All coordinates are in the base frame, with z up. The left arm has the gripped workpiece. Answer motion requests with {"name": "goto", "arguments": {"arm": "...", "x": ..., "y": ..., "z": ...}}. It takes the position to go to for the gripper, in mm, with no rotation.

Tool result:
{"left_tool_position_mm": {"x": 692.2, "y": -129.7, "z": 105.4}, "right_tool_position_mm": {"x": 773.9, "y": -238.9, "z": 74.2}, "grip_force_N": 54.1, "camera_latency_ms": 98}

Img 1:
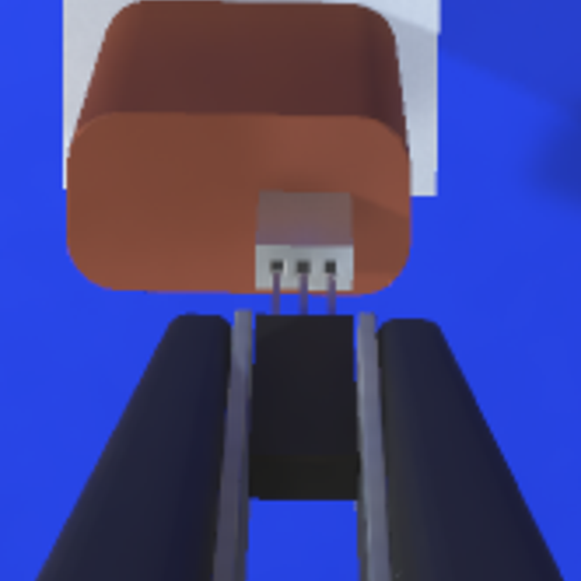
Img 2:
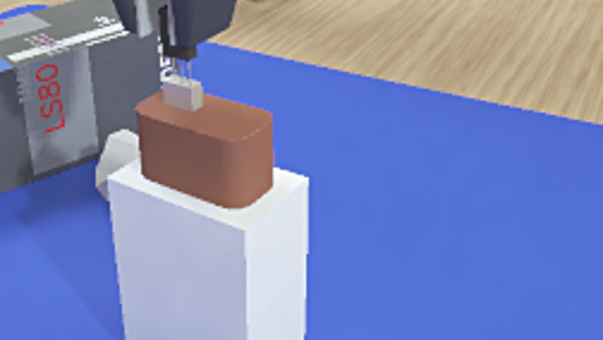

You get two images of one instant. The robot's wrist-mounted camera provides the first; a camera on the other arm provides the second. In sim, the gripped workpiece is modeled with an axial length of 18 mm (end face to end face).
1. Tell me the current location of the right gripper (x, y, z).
{"x": 773.9, "y": -238.9, "z": 74.2}
